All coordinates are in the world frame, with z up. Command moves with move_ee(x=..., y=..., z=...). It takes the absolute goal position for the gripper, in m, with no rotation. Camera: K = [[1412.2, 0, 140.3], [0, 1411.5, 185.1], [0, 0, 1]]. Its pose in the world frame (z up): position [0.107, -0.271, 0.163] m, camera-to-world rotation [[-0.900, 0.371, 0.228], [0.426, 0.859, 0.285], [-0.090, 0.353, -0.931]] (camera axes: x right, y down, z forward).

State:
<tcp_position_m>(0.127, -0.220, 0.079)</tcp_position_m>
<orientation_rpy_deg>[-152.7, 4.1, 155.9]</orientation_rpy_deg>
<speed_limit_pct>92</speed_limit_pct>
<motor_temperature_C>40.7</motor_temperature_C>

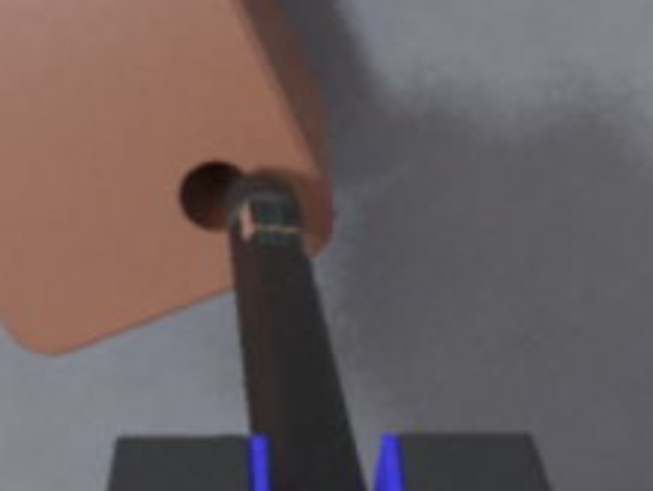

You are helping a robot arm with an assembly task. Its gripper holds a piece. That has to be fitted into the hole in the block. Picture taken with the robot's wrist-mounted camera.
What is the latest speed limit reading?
92%

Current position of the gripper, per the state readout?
(0.127, -0.220, 0.079)
